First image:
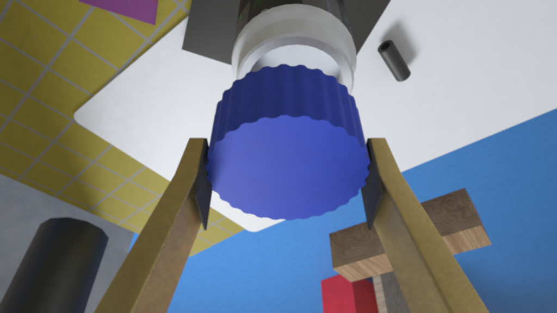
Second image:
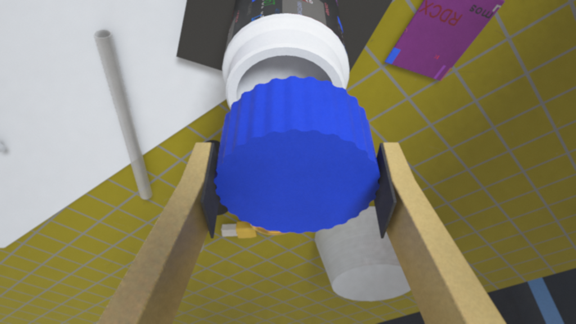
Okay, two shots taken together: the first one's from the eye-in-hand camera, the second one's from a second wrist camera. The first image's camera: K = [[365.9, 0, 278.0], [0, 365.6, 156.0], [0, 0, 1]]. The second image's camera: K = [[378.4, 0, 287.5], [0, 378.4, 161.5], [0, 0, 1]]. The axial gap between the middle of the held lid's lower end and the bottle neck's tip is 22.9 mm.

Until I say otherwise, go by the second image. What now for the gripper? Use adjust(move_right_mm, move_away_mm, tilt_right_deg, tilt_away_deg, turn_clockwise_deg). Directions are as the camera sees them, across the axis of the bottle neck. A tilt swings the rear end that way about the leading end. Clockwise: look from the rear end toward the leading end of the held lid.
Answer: adjust(-3.9, 0.0, 0, 0, 0)
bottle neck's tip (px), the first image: (294,88)
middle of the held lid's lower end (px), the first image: (286,125)
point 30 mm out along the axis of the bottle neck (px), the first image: (297,138)
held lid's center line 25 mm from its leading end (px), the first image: (287,175)
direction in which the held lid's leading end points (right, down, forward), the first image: [0.00, -0.74, 0.67]
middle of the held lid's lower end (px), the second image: (295,136)
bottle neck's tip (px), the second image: (285,98)
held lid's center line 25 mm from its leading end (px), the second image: (296,189)
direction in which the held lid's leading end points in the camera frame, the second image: [0.00, -0.74, 0.67]
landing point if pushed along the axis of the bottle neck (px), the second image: (295,98)
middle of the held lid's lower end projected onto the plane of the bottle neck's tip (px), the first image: (285,88)
